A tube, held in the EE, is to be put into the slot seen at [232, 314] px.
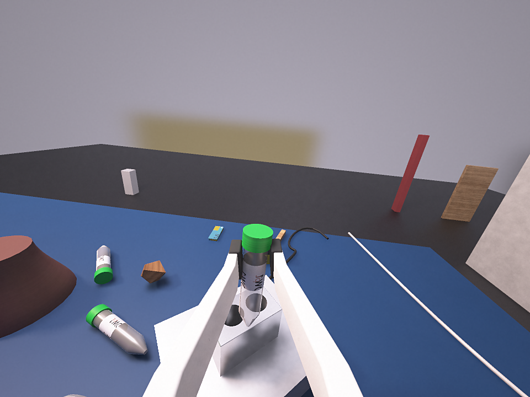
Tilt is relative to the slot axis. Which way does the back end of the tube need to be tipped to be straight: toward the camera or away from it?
The back end needs to be tipped toward the camera.
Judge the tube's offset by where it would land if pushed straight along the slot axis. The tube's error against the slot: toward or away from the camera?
Toward
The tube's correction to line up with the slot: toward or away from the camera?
Away
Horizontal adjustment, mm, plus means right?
-14.6 mm
